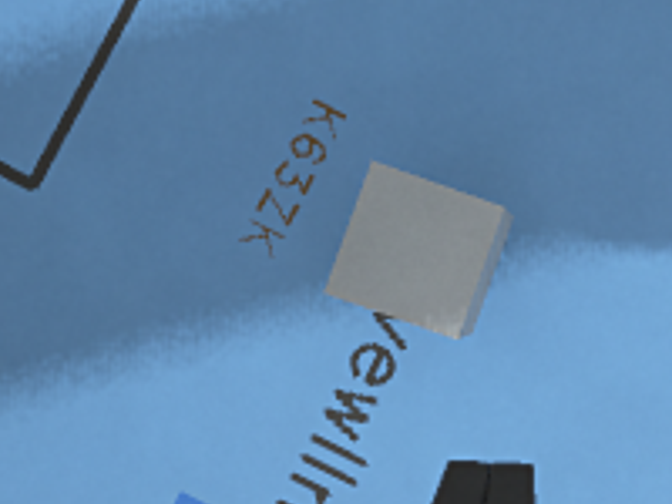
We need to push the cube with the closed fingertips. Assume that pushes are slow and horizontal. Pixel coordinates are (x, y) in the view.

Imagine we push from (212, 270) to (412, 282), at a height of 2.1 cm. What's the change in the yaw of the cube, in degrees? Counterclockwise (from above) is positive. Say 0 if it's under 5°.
31
